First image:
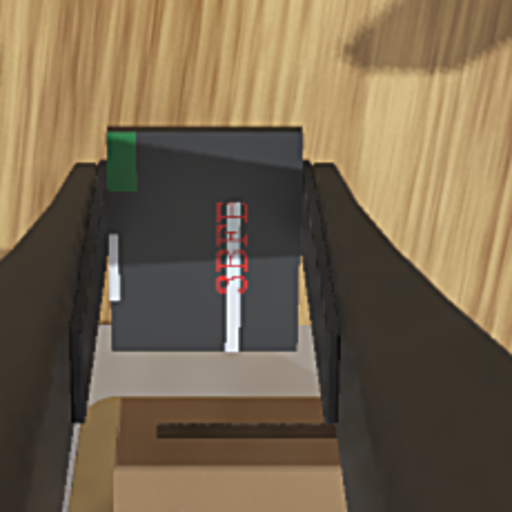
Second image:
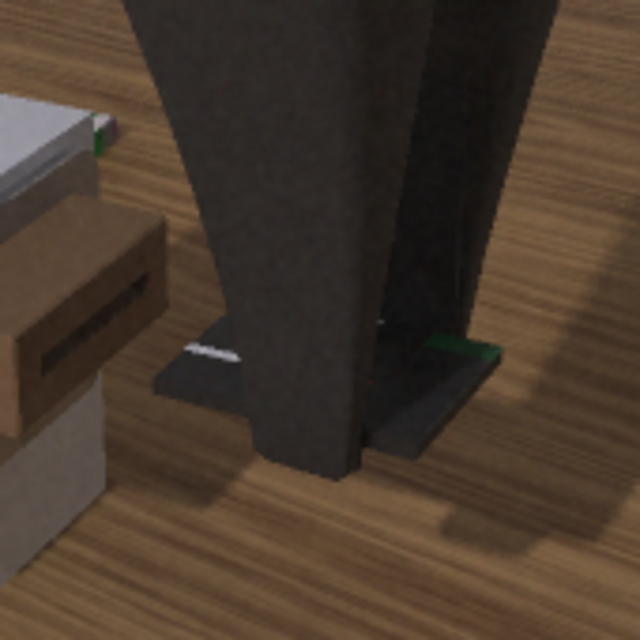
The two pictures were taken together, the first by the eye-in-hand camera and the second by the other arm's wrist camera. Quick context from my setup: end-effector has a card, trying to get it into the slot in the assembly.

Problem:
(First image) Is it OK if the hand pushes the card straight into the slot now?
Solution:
No. Move the card 6.2 mm right and 2.4 mm closer to the camera. Then slide it straight in.
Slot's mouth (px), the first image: (251, 430)
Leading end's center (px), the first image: (204, 347)
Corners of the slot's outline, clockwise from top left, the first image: (157, 422), (345, 422), (347, 438), (156, 438)
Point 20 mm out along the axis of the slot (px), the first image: (253, 297)
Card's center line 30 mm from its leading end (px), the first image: (204, 143)
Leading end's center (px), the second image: (201, 340)
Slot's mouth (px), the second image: (96, 322)
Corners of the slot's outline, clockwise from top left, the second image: (40, 357), (148, 270), (148, 290), (41, 378)
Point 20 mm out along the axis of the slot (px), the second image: (249, 363)
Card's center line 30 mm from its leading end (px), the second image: (444, 397)
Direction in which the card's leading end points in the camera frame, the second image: [-0.79, -0.16, 0.59]
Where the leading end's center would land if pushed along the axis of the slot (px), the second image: (123, 320)
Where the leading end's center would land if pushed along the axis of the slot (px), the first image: (204, 416)
